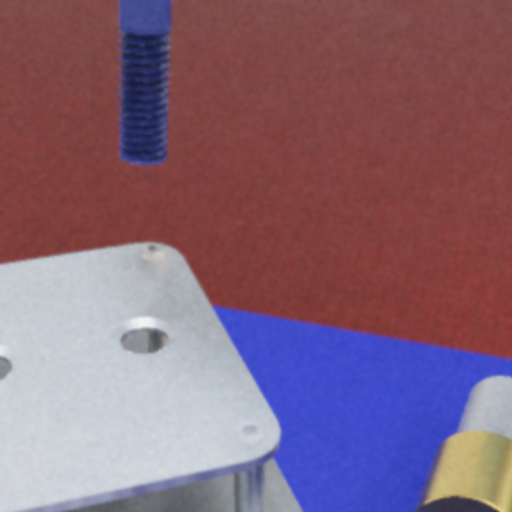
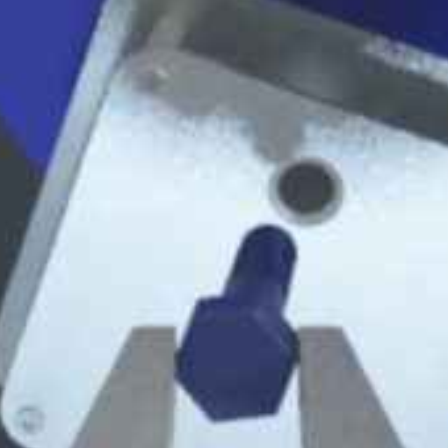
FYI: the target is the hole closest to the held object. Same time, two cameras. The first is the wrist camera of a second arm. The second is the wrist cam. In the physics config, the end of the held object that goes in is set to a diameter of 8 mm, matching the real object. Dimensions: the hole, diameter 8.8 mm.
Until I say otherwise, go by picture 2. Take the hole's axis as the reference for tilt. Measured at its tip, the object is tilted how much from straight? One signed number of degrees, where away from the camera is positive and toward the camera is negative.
+7.5°
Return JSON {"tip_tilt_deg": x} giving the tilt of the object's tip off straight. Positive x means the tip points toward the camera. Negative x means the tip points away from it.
{"tip_tilt_deg": -7.5}
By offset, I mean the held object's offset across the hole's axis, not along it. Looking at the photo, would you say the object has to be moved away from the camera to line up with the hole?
Yes
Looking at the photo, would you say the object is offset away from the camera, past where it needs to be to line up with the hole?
No
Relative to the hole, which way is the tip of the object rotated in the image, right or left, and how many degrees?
Right, 3.3 degrees
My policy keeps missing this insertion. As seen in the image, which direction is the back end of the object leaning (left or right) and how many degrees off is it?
Left, 3.3 degrees
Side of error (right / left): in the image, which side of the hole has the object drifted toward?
Left
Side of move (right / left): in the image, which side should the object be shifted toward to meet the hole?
Right
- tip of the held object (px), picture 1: (143, 157)
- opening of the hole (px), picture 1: (144, 335)
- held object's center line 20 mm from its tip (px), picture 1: (145, 22)
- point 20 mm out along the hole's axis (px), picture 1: (135, 232)
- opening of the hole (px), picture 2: (305, 192)
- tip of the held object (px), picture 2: (268, 250)
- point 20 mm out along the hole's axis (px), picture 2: (301, 252)
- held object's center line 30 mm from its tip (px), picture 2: (242, 338)
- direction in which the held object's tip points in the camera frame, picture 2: [0.12, -0.12, 0.99]
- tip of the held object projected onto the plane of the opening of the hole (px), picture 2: (278, 160)
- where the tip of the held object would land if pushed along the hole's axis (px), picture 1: (154, 316)
